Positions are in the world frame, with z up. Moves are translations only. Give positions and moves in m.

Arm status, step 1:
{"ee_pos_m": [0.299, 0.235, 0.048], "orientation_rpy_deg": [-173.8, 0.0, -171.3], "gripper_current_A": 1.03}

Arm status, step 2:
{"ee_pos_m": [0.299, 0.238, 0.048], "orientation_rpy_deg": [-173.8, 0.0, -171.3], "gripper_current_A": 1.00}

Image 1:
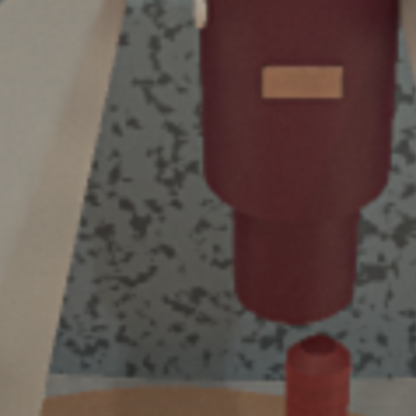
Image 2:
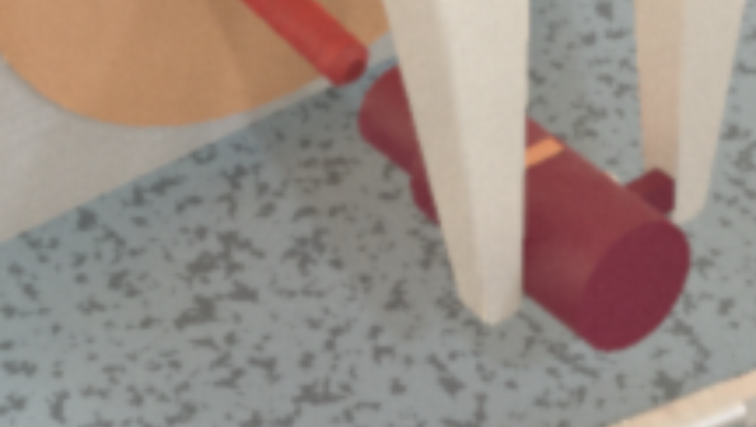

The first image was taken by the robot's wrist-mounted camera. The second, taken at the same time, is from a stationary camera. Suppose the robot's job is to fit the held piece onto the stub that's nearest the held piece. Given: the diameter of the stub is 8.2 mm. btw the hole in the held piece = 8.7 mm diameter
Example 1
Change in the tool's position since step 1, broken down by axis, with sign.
[0.000, 0.003, 0.000]

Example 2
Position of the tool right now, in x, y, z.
[0.299, 0.238, 0.048]
